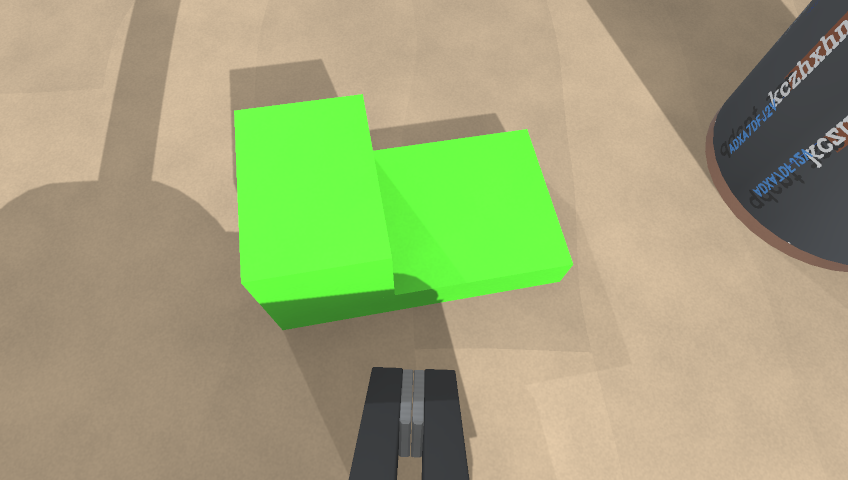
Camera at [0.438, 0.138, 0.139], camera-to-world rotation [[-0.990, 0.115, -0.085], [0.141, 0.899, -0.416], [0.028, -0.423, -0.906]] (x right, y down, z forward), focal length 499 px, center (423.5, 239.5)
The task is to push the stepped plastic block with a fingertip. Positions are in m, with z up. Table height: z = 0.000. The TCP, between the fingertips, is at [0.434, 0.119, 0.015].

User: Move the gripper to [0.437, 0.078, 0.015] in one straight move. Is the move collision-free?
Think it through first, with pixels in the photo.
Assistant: Path of the gripper's tip: [413, 385] to [383, 236]
Height above the table: 0.015 m to 0.015 m
After 0.019 m, a finger hits the stepped plastic block at [361, 293].
Answer: No
